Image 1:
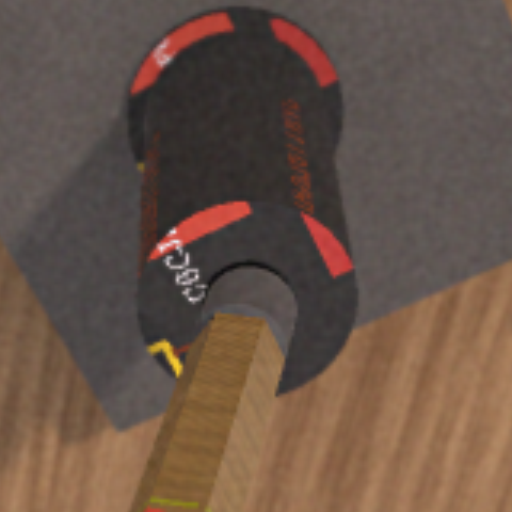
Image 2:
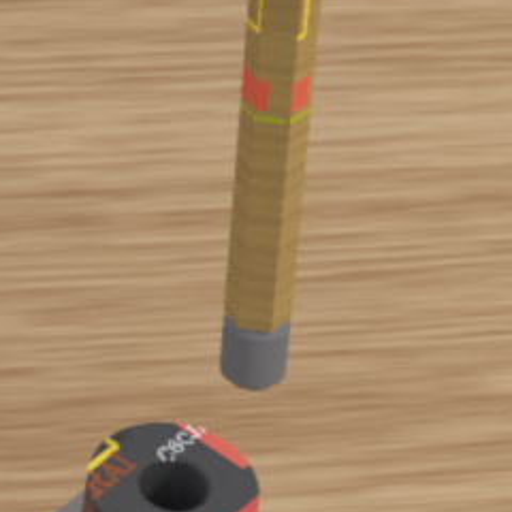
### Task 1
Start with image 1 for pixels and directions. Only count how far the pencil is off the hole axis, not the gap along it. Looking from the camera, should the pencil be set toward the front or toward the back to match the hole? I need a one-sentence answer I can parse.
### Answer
It should be set toward the back.

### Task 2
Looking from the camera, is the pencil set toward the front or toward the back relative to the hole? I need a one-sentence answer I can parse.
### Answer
It is set toward the front.

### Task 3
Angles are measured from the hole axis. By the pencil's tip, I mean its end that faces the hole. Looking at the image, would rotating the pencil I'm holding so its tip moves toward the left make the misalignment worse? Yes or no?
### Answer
No

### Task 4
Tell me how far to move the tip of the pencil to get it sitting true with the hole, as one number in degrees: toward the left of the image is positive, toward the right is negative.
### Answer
10°
